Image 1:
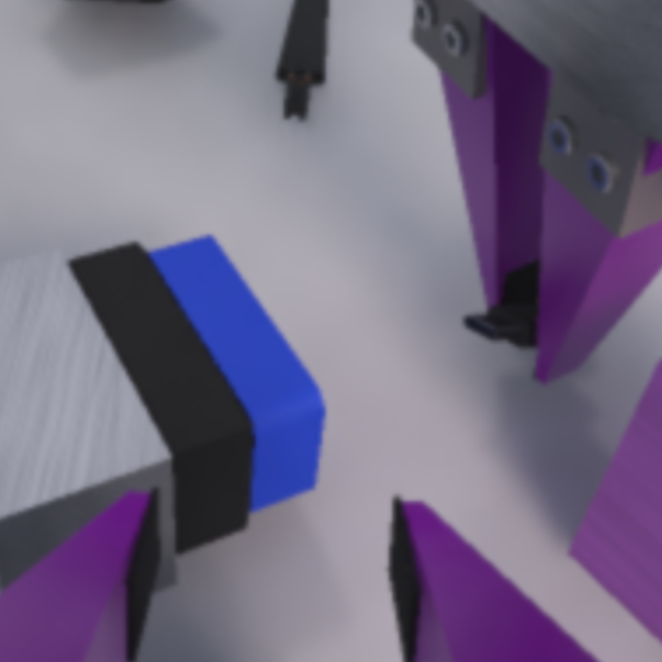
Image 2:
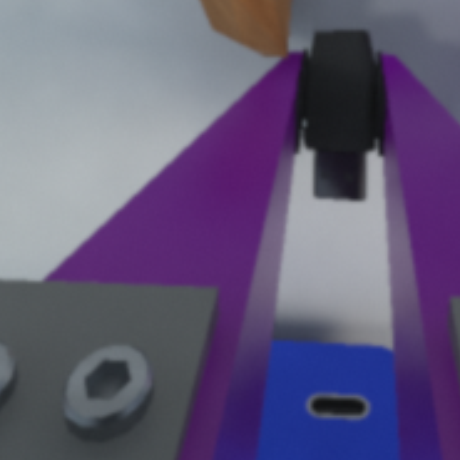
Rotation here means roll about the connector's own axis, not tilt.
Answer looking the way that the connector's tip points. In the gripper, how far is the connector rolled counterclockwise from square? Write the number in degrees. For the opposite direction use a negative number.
-20

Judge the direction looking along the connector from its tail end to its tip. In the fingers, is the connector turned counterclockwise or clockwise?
clockwise

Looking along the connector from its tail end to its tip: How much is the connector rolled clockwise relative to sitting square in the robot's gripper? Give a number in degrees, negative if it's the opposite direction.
20

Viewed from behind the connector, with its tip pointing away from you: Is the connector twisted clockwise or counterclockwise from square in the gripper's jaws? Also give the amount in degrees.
20° clockwise
